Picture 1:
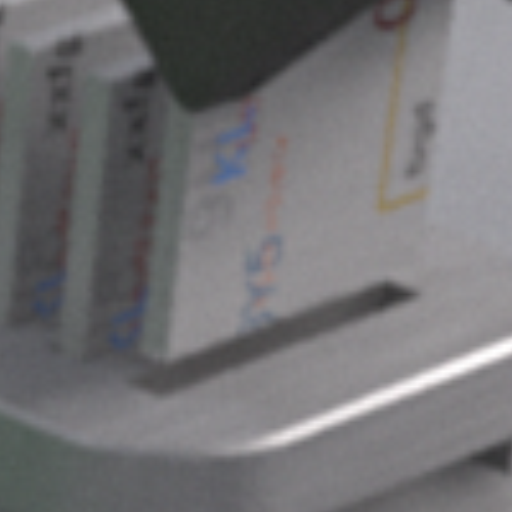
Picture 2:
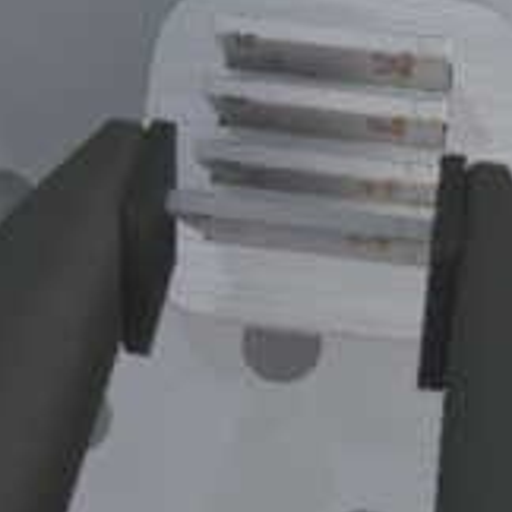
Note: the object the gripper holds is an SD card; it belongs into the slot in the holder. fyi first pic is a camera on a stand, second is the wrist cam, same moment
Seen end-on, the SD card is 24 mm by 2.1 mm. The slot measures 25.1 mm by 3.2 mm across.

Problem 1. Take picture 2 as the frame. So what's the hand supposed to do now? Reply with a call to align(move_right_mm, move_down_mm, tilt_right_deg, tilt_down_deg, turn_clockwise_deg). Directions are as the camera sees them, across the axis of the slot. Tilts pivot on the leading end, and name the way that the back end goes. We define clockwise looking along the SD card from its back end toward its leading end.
align(-0.1, -0.2, 0, 0, 0)
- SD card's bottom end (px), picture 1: (281, 308)
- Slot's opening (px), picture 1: (275, 337)
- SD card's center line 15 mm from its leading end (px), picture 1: (308, 92)
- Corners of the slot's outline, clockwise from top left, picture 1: (122, 381), (385, 279), (424, 294), (161, 398)
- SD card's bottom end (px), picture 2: (318, 241)
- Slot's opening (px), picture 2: (318, 240)
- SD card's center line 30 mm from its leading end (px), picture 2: (299, 218)
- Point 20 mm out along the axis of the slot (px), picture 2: (308, 225)
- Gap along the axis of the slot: 2 mm
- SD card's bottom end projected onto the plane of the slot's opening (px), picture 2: (319, 242)
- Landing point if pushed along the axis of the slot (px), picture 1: (278, 338)
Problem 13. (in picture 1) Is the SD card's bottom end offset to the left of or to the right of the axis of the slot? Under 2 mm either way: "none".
none
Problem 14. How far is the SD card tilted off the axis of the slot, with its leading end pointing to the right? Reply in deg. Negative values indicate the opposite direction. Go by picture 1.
-0.1
